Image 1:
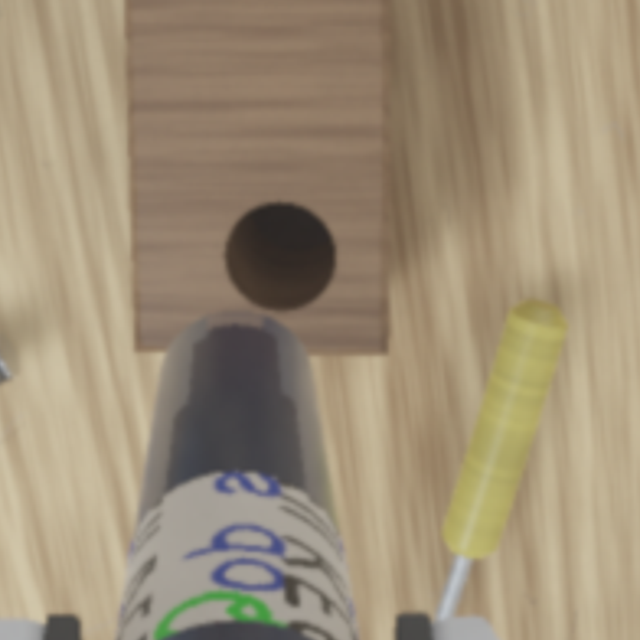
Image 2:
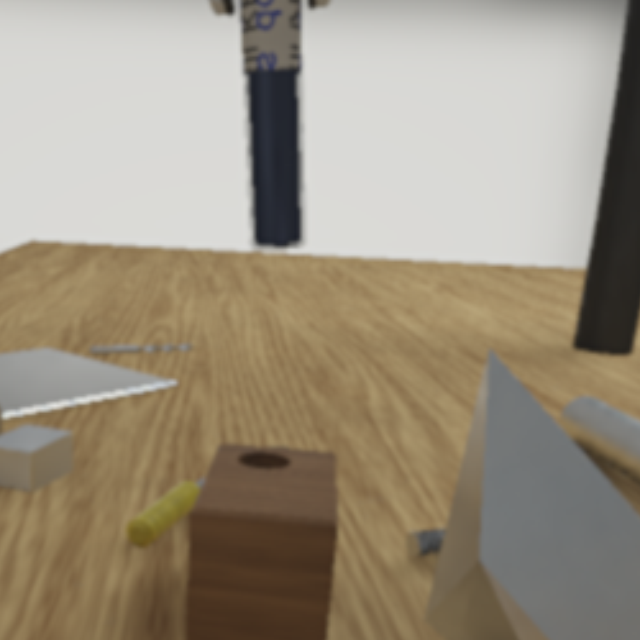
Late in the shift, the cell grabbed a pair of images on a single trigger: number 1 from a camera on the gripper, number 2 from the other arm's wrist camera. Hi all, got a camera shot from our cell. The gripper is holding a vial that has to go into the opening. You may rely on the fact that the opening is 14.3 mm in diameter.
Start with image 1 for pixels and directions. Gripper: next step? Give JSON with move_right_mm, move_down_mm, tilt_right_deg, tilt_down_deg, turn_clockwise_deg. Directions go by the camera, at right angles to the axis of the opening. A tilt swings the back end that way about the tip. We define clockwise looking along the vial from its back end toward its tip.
{"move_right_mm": 0.0, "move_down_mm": 1.6, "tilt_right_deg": -6, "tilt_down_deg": 0, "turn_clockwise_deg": 0}
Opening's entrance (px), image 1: [280, 257]
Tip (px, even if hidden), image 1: [236, 381]
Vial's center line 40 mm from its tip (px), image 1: [236, 582]
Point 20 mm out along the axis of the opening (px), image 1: [267, 297]
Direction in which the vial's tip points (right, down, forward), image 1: [0.00, -0.19, 0.98]
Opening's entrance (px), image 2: [264, 460]
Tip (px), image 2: [278, 247]
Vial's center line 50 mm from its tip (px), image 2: [270, 16]
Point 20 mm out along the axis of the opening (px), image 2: [269, 386]
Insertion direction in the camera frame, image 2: [-0.05, 0.94, 0.34]
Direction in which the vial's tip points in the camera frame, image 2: [0.05, 0.94, 0.33]
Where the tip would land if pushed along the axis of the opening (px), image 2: [263, 462]
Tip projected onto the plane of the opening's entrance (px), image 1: [280, 244]
